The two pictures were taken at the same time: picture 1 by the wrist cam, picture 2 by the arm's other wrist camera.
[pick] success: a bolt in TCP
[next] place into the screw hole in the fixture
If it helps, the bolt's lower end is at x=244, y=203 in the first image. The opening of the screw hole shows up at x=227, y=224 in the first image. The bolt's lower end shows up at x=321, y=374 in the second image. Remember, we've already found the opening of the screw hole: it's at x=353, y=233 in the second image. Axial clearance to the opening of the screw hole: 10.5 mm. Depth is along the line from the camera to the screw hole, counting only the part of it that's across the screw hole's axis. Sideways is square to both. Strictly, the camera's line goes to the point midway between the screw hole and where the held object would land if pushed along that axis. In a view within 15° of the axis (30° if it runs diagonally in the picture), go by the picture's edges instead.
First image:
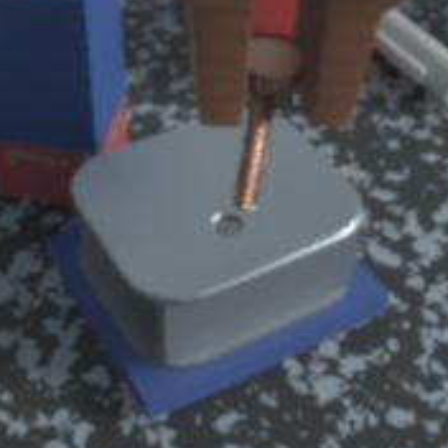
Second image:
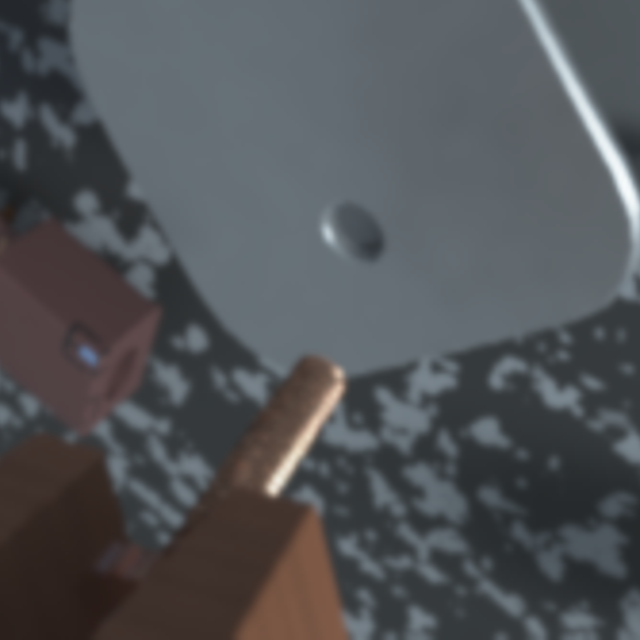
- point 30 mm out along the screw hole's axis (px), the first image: x=232, y=80
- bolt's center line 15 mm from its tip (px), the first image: x=258, y=129
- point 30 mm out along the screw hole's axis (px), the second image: x=130, y=454
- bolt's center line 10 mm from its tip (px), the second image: x=264, y=456
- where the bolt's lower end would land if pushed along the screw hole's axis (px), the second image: x=386, y=302
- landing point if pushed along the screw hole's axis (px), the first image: x=241, y=249
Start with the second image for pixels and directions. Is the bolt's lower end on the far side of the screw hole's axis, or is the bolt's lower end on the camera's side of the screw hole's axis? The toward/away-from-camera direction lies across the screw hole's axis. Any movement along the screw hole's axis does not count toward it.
far side
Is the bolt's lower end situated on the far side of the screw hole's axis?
yes
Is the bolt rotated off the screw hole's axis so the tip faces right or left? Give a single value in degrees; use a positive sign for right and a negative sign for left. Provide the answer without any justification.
-4
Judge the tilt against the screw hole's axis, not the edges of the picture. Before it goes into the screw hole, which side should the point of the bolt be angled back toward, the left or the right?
It should be angled back toward the right.
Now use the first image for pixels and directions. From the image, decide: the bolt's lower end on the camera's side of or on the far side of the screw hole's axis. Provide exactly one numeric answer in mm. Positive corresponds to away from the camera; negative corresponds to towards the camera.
-6
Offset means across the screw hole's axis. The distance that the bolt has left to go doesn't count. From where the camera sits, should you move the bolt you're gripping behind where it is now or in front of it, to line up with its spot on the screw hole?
Behind
